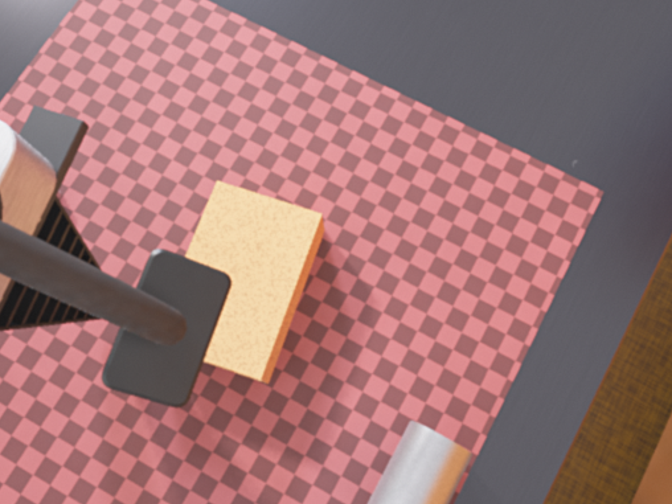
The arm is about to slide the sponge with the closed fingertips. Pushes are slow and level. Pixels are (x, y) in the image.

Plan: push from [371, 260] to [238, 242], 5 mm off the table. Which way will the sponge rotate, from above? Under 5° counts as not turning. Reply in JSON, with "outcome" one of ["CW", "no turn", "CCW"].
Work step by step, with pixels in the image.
In the image, it goes mostly left.
The center of mass is at [242, 282]. Projected to the push's height, it's at [245, 286].
The push's line passes above the center of mass.
Pushing left, above the center of mass, turns it counterclockwise.
Answer: {"outcome": "CCW"}
